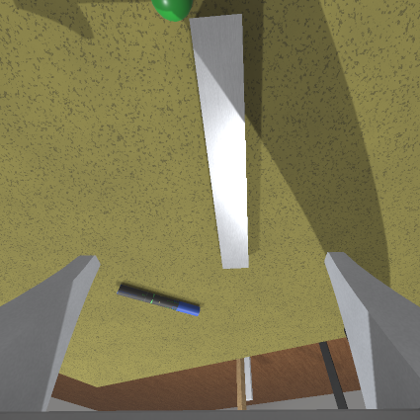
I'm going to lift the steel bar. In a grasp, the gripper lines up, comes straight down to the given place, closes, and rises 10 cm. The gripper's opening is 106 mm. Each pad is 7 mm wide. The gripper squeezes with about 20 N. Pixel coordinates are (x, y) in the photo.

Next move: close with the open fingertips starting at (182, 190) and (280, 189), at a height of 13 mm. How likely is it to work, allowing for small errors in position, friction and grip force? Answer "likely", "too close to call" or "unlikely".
too close to call
